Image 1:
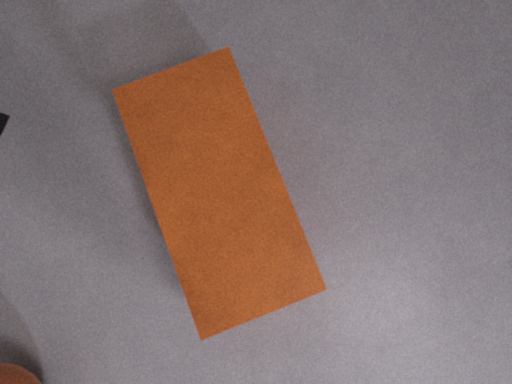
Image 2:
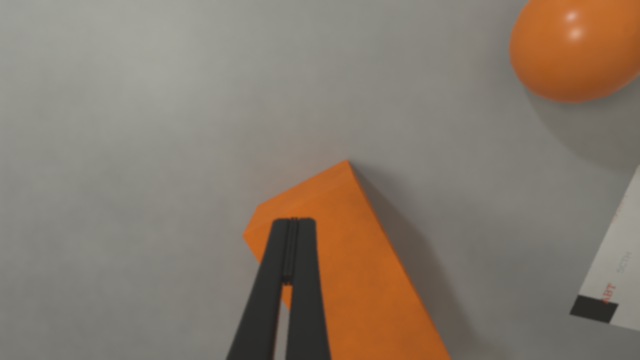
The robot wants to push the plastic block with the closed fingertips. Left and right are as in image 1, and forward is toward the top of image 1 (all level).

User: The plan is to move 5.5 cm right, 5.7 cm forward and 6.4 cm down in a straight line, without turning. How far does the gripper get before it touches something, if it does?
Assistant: All the way
